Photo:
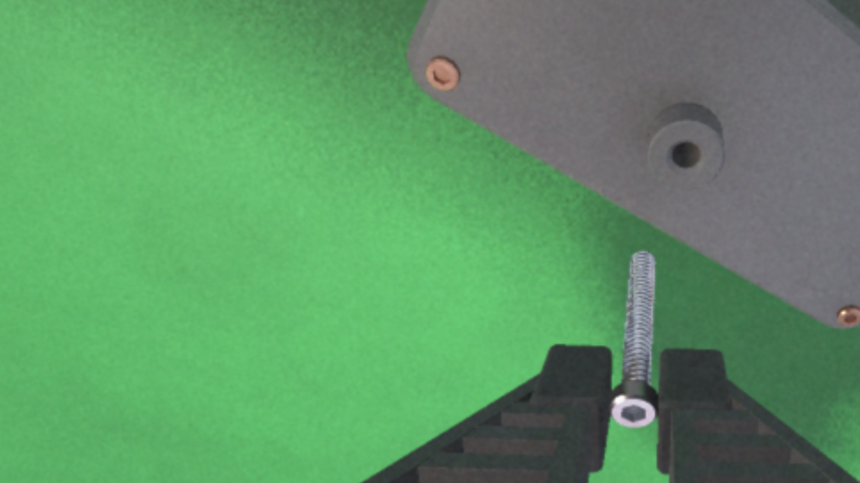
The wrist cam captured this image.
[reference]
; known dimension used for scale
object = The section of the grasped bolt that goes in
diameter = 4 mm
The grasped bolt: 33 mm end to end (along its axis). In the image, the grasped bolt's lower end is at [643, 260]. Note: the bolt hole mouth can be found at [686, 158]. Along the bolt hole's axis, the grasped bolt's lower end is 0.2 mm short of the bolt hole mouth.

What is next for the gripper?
Swing the grasped bolt's back end 2° further from the camera, pivoting on its leading end. Shift the grasped bolt 6.6 mm to the right and 18.4 mm nearer to the camera. Then guide it straight in.
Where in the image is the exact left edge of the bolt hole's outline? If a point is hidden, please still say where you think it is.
[671, 158]
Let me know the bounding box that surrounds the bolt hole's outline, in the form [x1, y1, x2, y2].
[671, 144, 701, 171]
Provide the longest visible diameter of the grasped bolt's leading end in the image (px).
24 px
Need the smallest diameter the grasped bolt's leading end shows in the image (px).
19 px
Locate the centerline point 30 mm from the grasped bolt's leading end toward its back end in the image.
[634, 398]
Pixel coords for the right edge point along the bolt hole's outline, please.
[701, 158]
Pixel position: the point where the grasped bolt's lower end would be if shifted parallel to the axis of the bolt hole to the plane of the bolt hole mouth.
[643, 259]
